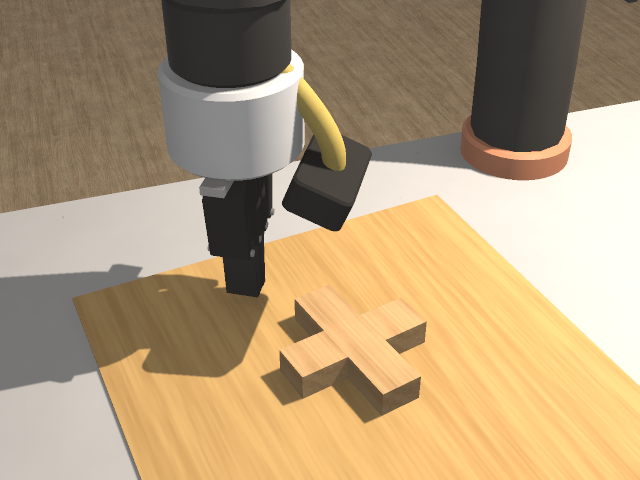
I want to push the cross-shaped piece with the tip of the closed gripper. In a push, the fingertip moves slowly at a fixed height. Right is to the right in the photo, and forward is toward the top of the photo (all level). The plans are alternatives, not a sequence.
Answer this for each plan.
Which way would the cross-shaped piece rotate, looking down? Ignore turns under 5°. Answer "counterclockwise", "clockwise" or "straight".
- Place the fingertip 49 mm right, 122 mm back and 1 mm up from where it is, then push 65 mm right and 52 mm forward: counterclockwise
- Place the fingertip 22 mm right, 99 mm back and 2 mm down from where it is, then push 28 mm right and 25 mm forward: straight
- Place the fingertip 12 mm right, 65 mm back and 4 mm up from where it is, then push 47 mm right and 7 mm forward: counterclockwise
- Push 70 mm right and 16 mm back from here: clockwise
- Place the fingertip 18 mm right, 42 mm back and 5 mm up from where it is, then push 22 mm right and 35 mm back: counterclockwise
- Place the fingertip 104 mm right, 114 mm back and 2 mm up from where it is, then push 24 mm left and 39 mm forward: straight
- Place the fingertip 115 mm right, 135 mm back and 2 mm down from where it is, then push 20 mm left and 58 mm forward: counterclockwise
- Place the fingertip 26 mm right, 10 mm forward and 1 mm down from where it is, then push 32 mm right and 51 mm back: straight
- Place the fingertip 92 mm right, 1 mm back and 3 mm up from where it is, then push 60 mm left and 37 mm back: counterclockwise
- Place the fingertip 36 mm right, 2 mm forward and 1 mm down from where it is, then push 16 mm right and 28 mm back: straight
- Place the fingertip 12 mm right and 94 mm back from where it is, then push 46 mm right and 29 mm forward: straight
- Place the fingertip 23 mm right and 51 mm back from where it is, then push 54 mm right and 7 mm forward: clockwise
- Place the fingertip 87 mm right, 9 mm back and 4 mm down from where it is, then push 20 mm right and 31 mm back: clockwise
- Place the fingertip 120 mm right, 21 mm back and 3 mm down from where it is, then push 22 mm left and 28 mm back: clockwise
